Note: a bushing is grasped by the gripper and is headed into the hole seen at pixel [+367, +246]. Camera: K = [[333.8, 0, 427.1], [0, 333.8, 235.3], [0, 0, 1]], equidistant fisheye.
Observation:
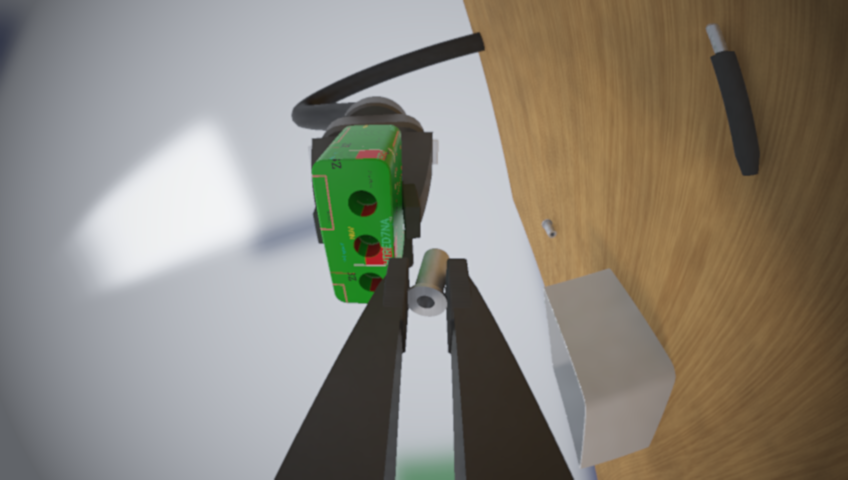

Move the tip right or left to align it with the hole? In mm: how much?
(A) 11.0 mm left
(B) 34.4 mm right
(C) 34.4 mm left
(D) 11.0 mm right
C
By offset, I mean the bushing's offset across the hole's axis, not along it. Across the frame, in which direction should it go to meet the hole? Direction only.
left
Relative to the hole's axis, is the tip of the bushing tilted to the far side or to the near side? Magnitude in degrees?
2° to the near side
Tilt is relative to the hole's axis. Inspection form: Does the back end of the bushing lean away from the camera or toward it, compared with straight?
The back end leans 2° away from the camera.
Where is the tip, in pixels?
(436,259)
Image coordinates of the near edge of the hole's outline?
(367,234)
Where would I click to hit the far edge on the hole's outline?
(366,257)
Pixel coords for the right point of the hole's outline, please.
(380,247)
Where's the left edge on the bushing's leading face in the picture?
(423,256)
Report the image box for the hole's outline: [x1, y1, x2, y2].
[353, 234, 380, 257]
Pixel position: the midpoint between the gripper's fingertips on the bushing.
(427,275)
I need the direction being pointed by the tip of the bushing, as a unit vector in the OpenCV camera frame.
[0.17, -0.55, 0.82]
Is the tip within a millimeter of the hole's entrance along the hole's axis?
no
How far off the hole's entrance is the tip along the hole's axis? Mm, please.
7.8 mm
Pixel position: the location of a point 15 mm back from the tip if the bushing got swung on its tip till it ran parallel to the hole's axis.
(437,279)
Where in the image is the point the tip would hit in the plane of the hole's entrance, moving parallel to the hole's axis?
(436,249)
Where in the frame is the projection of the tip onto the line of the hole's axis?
(364,255)
